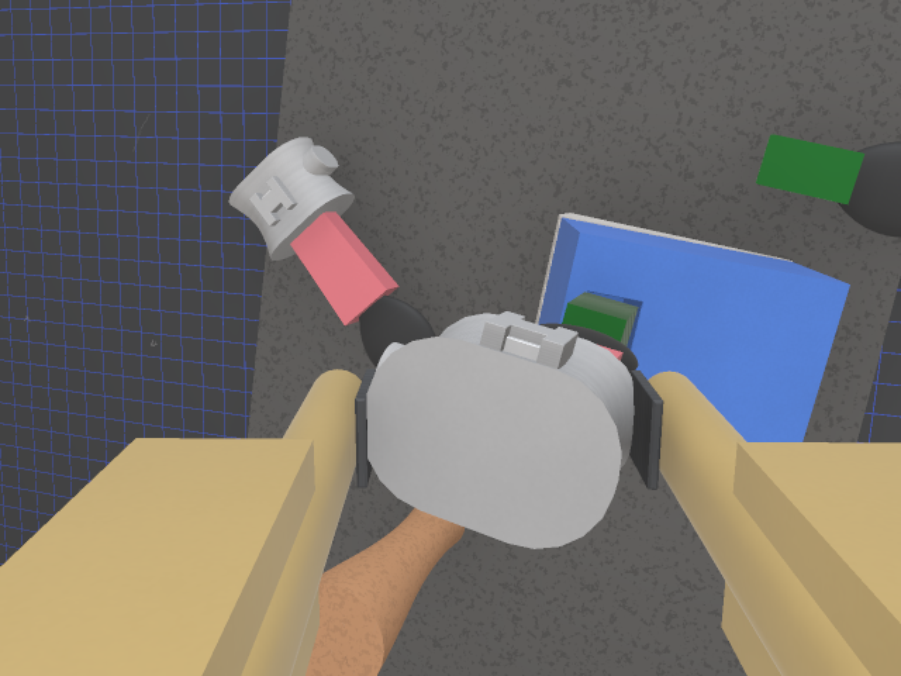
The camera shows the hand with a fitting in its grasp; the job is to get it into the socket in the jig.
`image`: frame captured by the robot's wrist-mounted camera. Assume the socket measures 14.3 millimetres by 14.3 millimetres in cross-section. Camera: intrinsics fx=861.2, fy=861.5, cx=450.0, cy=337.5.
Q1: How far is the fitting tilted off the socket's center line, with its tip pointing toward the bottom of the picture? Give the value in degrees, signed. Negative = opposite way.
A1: 4
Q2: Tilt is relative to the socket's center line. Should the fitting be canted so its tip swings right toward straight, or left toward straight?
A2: Left
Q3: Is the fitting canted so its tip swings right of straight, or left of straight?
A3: Right
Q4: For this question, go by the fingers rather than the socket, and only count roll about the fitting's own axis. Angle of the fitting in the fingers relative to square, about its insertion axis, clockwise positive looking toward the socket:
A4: +14°
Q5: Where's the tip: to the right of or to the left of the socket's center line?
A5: left
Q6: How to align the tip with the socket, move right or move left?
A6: right
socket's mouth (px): x=608, y=323
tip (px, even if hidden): x=604, y=325
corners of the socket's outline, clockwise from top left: x=587, y=291, x=642, y=302, x=629, y=355, x=575, y=345
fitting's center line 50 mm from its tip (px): x=567, y=361
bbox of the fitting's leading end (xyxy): [572, 293, 636, 357]
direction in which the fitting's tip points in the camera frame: [0.31, -0.16, 0.94]
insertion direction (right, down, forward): [0.01, -0.23, 0.97]
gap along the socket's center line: 3.4 mm
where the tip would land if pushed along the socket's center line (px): x=602, y=322
